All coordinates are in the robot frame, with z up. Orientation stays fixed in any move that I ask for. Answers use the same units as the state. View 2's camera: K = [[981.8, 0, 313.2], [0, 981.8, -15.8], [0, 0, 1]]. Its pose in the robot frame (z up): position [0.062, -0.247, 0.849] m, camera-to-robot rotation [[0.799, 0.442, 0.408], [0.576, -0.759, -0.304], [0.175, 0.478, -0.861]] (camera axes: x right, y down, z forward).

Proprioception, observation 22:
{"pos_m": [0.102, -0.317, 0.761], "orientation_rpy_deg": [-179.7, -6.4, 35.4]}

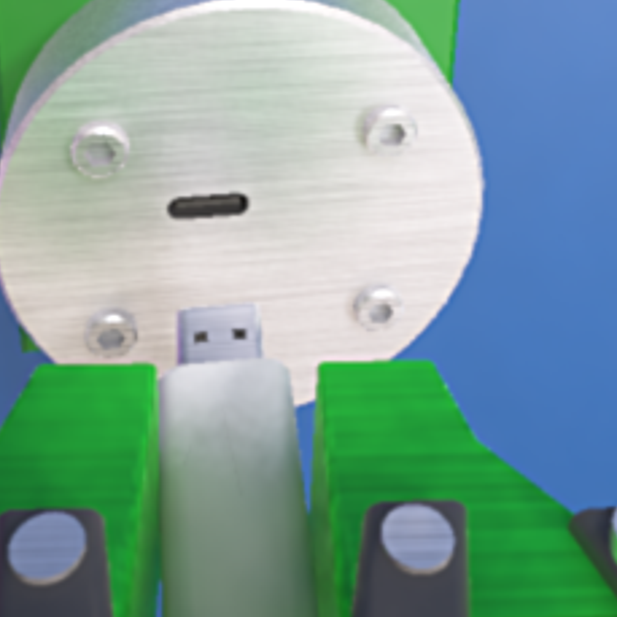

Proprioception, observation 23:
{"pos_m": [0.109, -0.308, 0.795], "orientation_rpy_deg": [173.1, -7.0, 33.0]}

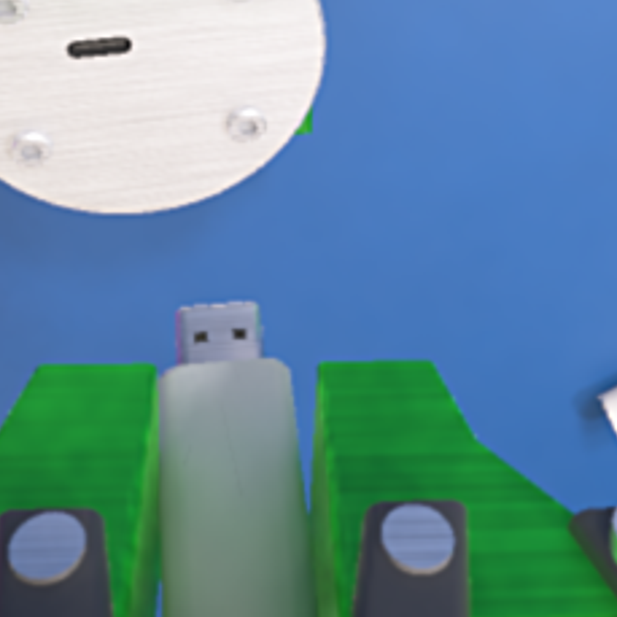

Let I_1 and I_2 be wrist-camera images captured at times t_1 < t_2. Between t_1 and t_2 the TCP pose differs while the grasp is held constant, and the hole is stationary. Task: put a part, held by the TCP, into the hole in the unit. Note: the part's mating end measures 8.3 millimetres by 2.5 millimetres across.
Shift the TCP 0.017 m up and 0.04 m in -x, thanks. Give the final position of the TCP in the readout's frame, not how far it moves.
[0.069, -0.308, 0.812]

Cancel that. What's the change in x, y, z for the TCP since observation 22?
[0.007, 0.009, 0.034]
